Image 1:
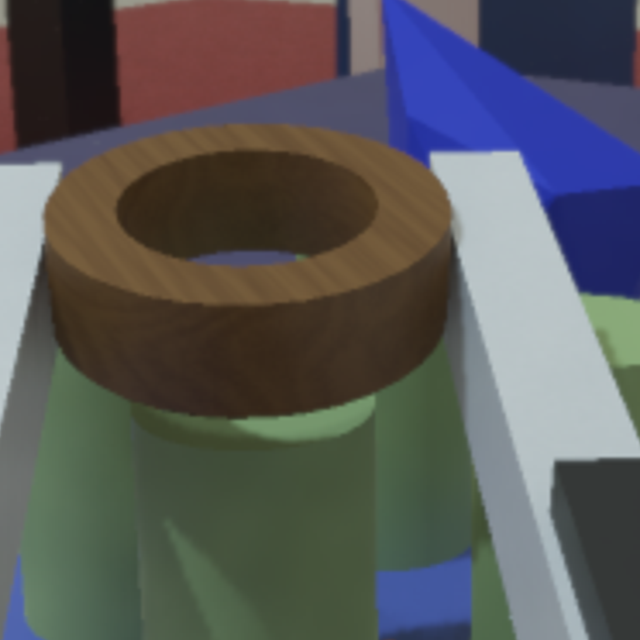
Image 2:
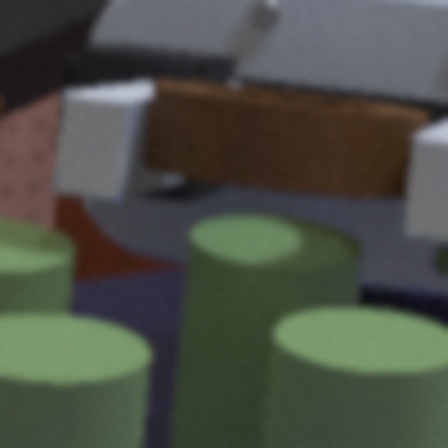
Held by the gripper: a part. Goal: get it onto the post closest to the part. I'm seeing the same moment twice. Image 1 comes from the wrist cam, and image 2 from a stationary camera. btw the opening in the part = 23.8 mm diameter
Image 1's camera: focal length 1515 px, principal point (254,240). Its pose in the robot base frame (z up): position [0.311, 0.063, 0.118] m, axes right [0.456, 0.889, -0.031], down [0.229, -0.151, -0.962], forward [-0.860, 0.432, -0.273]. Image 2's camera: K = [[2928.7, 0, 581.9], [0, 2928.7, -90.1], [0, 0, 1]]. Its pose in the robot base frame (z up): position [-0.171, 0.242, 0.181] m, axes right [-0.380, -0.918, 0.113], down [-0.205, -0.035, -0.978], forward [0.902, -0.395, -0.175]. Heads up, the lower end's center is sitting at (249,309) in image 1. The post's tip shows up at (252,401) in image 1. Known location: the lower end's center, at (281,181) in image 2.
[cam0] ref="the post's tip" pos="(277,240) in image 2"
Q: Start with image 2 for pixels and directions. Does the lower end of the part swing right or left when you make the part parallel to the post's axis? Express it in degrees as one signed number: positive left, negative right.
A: -1.3
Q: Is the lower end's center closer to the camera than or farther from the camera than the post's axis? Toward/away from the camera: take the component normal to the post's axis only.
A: Closer
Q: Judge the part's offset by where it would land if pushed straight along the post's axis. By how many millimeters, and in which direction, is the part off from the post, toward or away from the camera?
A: 1 mm toward the camera
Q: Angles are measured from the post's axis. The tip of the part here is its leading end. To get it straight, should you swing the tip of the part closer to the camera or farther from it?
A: farther
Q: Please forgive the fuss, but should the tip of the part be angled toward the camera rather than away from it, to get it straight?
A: No
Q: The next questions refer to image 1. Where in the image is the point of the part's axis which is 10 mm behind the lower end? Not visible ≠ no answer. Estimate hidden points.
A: (247,214)
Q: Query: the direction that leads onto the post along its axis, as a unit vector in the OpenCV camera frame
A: [0.03, 0.96, 0.27]
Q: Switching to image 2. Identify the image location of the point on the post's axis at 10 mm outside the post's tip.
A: (284,169)
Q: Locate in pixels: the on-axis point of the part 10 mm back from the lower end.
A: (290,106)
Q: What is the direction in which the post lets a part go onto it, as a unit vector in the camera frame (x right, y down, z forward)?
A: [-0.11, 0.98, 0.17]
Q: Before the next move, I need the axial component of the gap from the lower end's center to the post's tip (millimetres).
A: 9
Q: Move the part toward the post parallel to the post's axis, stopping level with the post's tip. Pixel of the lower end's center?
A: (275,243)
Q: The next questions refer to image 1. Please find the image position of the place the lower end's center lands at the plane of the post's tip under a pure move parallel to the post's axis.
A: (252,396)
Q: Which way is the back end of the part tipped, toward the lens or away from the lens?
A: Toward the lens
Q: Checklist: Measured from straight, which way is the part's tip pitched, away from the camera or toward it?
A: The tip is pitched 11.7° away from the camera.
